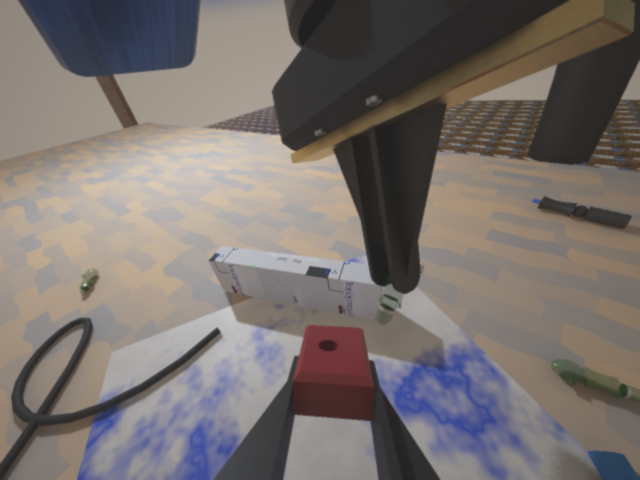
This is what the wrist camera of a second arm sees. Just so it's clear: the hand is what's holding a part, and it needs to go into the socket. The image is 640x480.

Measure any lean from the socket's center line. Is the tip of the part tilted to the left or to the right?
The tip is tilted to the left.
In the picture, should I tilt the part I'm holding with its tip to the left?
No
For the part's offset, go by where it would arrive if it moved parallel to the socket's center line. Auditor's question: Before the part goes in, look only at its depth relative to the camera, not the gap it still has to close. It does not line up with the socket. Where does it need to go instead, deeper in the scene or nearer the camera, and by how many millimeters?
Nearer the camera, 20.1 mm
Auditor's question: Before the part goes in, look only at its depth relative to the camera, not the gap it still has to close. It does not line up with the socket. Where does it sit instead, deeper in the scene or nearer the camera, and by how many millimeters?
Deeper in the scene, 20.1 mm
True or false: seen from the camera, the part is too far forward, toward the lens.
False
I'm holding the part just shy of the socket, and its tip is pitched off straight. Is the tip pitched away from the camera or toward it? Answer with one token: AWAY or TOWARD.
TOWARD
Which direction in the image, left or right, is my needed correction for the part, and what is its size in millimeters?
Left, 23.2 mm
